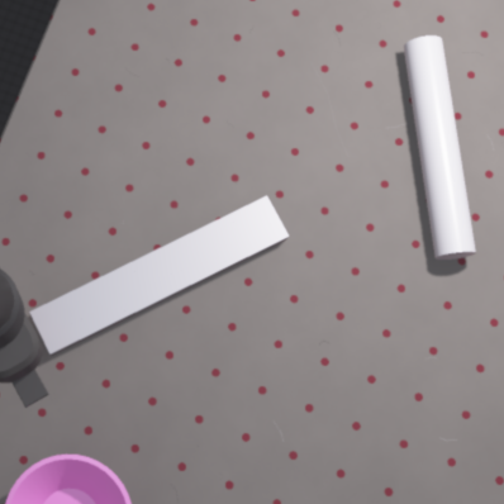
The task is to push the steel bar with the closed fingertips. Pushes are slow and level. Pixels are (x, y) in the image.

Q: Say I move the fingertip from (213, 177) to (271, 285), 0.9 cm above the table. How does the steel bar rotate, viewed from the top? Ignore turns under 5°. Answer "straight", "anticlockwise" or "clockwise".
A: clockwise

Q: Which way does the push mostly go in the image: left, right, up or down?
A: down
